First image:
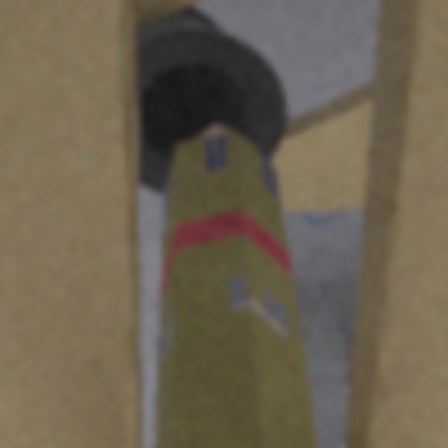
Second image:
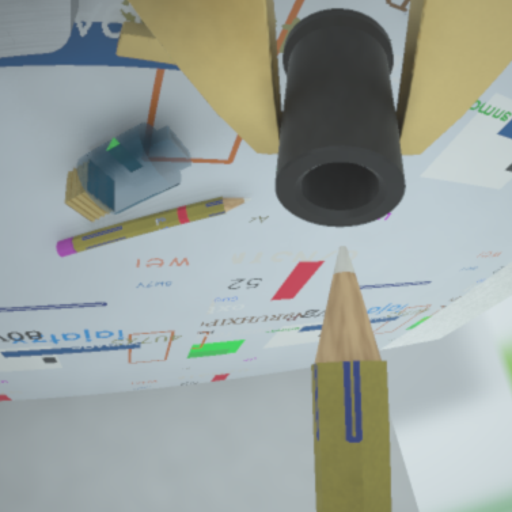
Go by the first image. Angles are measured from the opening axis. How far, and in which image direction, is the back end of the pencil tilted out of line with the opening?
9° to the left
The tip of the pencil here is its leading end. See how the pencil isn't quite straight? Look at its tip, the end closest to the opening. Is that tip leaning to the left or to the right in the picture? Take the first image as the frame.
Right
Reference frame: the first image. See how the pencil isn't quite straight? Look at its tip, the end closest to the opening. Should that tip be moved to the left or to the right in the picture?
Left
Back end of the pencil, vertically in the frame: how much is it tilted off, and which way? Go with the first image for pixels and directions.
8°, down
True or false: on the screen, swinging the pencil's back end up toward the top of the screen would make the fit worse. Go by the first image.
False
